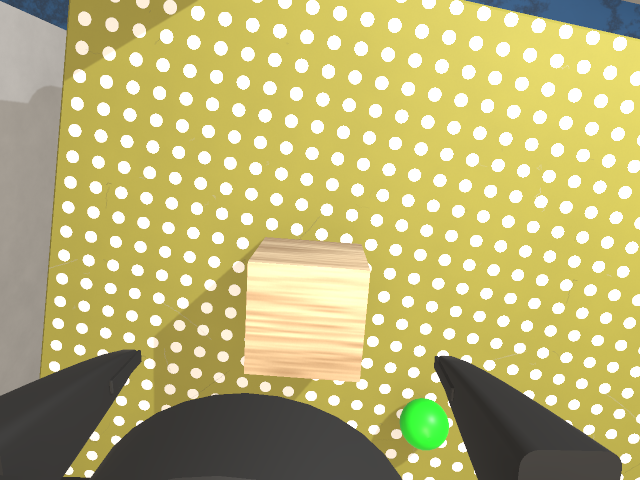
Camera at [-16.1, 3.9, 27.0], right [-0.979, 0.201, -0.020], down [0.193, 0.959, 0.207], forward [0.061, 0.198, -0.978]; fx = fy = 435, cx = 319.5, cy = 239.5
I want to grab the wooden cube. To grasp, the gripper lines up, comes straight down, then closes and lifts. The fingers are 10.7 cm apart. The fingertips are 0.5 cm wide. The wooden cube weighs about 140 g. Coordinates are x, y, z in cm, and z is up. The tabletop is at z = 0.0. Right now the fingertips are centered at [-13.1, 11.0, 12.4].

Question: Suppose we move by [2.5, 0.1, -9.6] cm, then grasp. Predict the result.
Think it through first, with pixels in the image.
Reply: Open fingertips: [170, 288] and [353, 291]
Their height above the table: 2.8 cm
Way in: a finger hits the wooden cube at [358, 309].
Answer: A finger hits the wooden cube on the way in.

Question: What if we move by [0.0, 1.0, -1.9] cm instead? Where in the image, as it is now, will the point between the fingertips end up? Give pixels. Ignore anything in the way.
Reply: [296, 359]

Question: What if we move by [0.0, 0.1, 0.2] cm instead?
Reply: [286, 364]

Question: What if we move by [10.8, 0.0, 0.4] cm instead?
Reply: [1, 415]

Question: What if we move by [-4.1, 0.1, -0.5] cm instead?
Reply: [397, 334]

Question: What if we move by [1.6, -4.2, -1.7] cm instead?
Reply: [226, 245]
